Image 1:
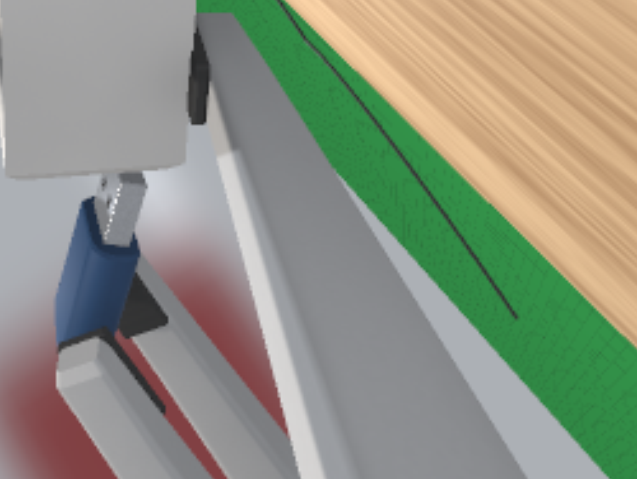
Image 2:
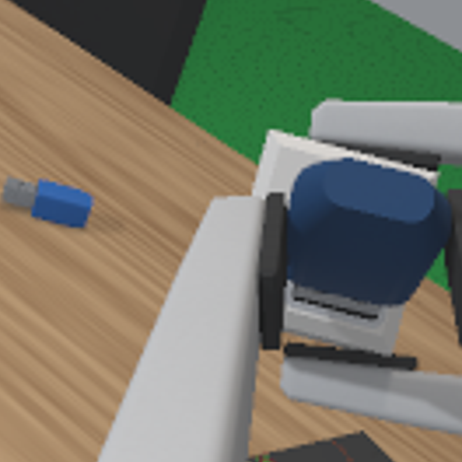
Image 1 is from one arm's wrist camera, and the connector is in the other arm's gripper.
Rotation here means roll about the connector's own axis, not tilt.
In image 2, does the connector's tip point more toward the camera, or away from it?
Away
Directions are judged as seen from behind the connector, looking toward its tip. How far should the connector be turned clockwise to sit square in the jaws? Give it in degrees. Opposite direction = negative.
-13
